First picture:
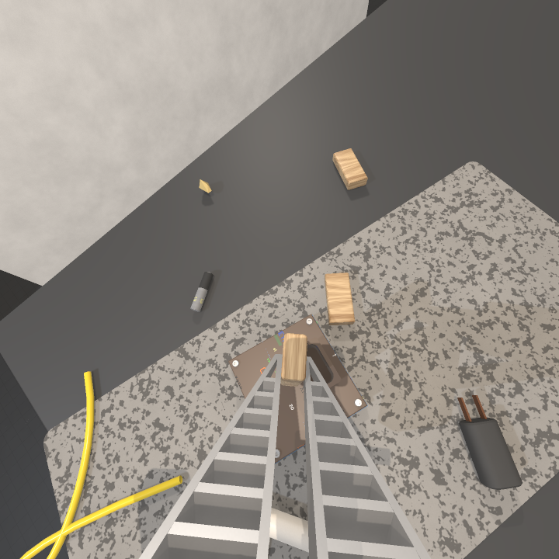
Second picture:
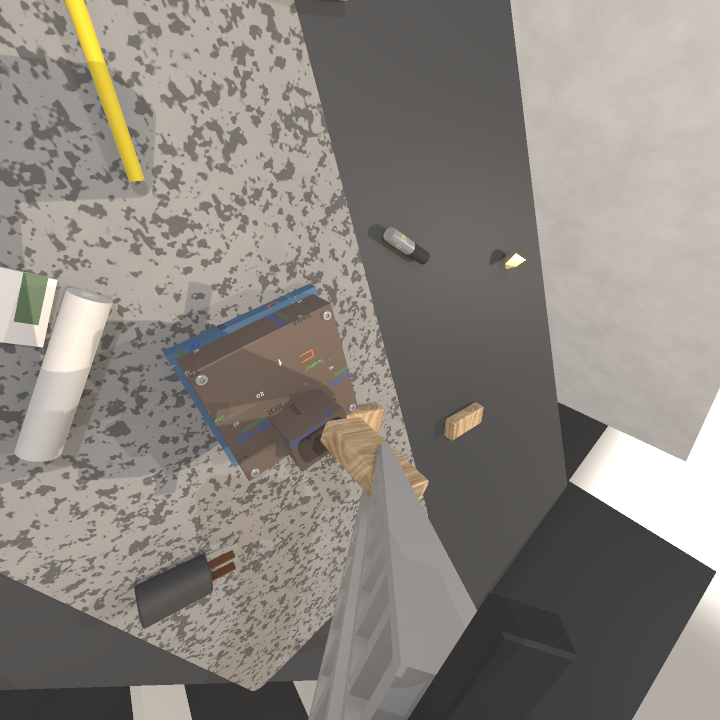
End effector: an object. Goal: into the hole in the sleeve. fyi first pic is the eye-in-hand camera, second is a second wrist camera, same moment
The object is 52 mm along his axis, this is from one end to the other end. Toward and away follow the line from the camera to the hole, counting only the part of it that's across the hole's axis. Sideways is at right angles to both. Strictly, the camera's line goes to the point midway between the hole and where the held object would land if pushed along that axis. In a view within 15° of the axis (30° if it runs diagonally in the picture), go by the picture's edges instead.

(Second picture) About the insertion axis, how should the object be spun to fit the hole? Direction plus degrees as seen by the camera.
CCW 33°
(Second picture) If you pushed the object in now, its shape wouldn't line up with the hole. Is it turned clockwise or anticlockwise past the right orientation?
It's turned clockwise past it.
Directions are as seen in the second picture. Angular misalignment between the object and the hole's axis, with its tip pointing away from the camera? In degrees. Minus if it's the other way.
-6
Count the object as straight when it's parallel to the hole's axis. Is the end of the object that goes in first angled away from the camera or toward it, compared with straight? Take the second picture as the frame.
toward
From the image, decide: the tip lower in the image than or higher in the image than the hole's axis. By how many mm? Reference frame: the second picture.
higher, 11.4 mm
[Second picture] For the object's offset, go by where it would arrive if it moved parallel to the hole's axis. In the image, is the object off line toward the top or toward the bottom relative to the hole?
Toward the top
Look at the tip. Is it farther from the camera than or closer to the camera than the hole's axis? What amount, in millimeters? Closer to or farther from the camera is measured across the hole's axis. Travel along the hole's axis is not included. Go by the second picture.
closer, 13.5 mm
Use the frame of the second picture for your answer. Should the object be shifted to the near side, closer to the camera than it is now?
No
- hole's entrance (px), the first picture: (314,366)
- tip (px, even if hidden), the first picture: (290,367)
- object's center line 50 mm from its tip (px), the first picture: (294,356)
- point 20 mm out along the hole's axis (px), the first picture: (315,364)
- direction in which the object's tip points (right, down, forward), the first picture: [0.00, 0.43, 0.90]
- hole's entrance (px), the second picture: (322,439)
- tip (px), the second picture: (340,428)
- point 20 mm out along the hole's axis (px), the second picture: (341,459)
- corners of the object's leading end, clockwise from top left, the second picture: (326,421), (360,416), (353,434), (319,440)
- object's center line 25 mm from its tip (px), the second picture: (369,458)
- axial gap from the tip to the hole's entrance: 15.8 mm
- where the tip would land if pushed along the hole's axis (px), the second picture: (325,414)
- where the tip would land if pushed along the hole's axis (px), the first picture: (291,368)
